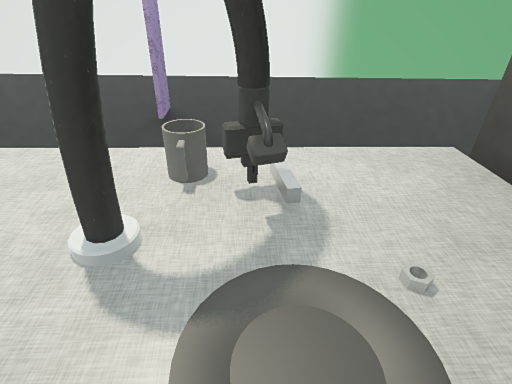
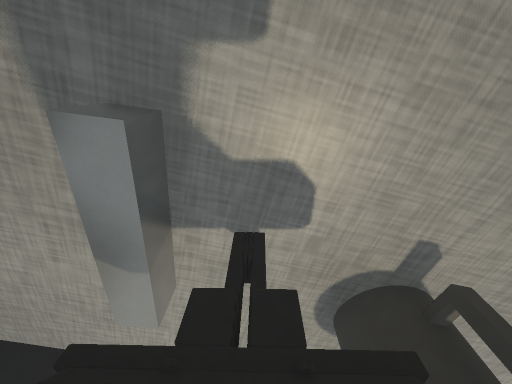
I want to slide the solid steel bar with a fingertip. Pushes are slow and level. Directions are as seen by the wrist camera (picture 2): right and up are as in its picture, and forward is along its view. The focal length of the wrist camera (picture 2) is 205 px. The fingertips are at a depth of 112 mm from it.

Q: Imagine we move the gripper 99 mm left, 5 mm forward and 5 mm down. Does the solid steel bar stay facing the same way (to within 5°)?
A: No
